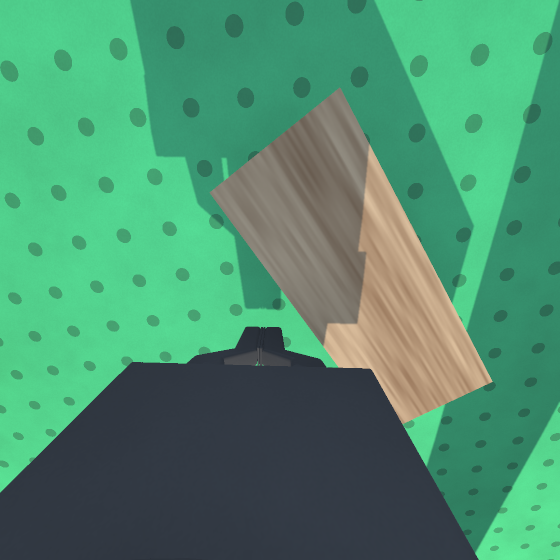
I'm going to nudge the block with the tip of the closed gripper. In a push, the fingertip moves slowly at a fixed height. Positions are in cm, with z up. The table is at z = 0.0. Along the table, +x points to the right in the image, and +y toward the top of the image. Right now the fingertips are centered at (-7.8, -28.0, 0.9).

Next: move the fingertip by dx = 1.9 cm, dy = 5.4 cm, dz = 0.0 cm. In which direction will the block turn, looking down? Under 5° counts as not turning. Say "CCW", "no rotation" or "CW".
CW
